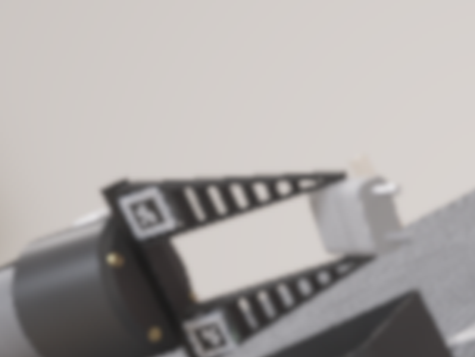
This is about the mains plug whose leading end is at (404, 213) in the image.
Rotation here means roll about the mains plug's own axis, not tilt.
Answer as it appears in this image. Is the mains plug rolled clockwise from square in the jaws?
Yes
